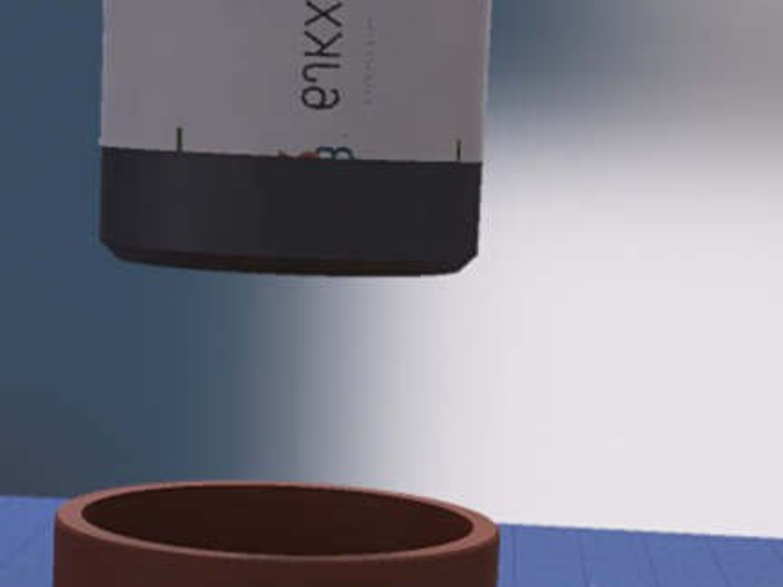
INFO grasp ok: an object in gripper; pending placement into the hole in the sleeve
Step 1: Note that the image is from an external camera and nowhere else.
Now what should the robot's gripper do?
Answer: It's lined up and straight, so guide it straight in.
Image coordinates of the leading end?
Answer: [288, 263]
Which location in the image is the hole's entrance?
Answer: [278, 517]
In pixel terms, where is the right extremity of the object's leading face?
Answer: [459, 270]
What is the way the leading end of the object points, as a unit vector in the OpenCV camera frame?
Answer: [-0.04, 0.99, 0.14]
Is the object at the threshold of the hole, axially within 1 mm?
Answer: No
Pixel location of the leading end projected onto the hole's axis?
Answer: [287, 263]
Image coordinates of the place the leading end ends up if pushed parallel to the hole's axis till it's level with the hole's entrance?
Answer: [278, 517]
